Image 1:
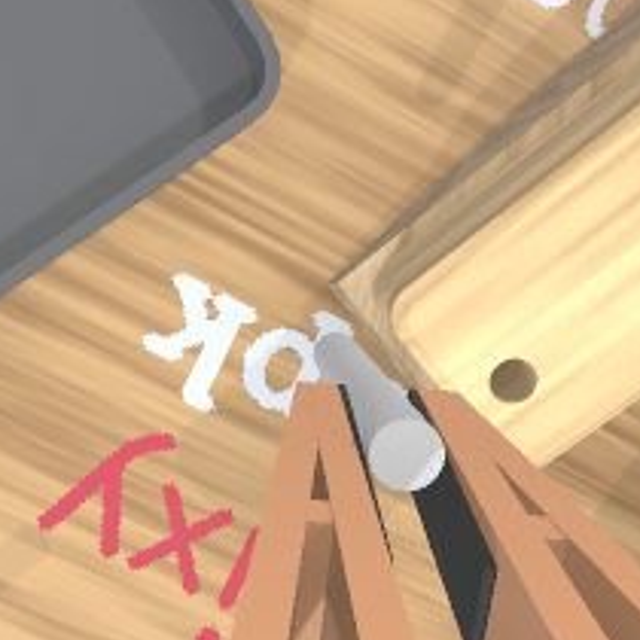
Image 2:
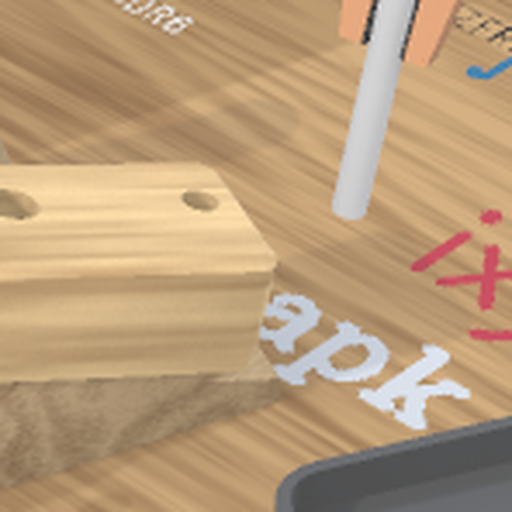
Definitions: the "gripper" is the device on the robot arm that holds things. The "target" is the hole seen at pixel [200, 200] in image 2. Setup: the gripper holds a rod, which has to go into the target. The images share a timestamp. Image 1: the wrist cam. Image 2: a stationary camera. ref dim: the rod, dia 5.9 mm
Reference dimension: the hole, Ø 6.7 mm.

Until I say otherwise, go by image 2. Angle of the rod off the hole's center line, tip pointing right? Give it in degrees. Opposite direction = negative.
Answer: 1
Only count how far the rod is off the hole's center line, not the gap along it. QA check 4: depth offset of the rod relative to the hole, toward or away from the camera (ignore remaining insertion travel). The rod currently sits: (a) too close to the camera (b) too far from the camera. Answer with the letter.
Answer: a
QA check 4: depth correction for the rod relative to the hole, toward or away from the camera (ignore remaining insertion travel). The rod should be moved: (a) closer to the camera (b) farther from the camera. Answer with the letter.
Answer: b
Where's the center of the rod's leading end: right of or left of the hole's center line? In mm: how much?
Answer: right, 25 mm
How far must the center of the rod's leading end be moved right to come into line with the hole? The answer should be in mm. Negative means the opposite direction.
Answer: -25
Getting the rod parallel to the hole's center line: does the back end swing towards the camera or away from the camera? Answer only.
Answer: away
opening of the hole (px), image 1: (513, 381)
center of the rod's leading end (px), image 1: (335, 354)
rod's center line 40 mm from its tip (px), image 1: (387, 428)
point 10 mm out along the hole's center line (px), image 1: (535, 402)
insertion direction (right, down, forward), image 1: [0.06, -0.26, 0.96]
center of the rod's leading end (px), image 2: (348, 209)
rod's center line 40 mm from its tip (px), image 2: (396, 6)
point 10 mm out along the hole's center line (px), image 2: (211, 150)
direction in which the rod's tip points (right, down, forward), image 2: [-0.20, 0.74, 0.64]
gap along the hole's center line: 12 mm
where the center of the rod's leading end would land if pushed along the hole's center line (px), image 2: (333, 268)
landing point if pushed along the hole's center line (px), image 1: (327, 333)
